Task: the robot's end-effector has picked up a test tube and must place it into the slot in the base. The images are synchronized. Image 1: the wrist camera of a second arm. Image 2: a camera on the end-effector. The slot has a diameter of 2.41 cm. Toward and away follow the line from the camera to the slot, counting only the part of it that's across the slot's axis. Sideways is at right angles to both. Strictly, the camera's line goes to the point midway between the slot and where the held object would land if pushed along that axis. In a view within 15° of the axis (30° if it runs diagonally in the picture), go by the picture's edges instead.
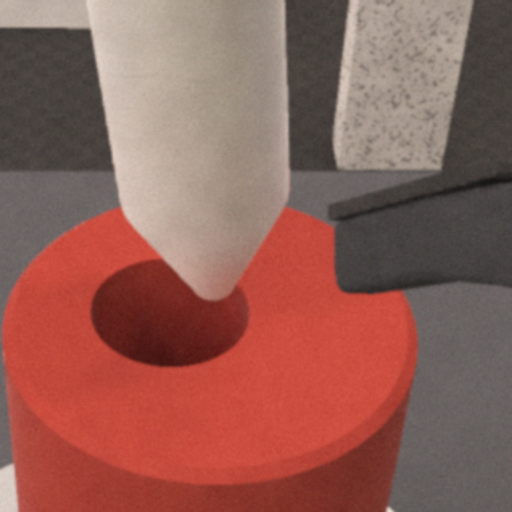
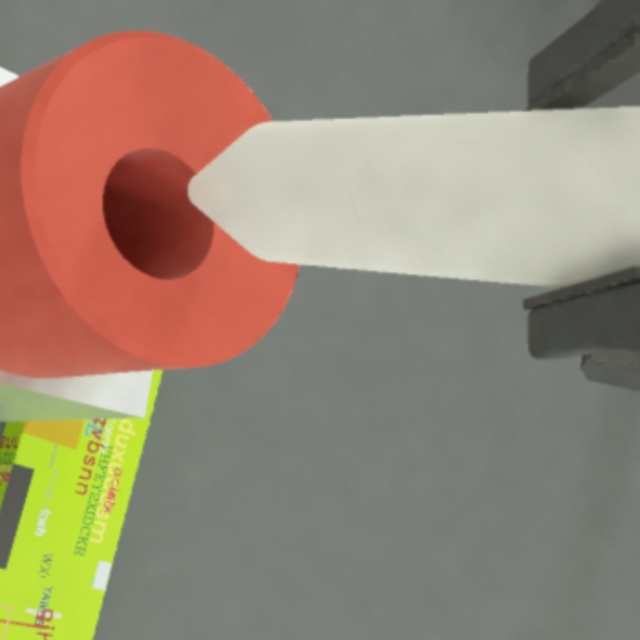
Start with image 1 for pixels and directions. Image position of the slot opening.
[170, 310]
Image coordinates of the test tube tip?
[213, 285]
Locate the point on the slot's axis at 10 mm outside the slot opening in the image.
[171, 260]
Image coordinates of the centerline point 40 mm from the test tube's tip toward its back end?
[193, 80]
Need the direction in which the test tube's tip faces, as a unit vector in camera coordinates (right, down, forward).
[0.08, 0.57, 0.82]
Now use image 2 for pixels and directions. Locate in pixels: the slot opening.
[161, 214]
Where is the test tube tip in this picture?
[201, 191]
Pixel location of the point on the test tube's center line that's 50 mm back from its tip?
[404, 196]
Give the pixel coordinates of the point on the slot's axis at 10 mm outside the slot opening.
[193, 205]
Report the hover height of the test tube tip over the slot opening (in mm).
5.7 mm
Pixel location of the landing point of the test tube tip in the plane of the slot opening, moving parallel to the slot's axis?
[182, 196]
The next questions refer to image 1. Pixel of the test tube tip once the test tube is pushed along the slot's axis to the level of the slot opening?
[212, 313]
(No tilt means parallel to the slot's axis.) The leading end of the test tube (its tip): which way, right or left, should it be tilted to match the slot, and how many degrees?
Left, 6°
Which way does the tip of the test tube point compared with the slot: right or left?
Right
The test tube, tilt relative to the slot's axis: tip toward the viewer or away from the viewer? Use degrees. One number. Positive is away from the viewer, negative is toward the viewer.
8
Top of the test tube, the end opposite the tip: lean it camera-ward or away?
Away
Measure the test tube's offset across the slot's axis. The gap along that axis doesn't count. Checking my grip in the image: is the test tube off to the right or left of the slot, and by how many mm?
Right, 6.4 mm
